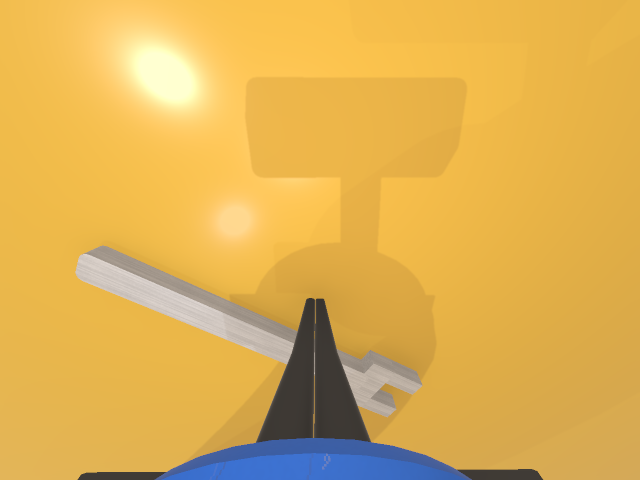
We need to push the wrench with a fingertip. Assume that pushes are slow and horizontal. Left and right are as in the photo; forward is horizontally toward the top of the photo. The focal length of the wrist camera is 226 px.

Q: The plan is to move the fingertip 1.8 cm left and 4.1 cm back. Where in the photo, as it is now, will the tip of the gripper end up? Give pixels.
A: [283, 368]

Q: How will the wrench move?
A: It slides, and turns clockwise by about 15° (seen from above).

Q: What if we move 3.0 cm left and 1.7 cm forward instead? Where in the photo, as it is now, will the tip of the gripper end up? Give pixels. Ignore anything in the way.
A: [249, 279]
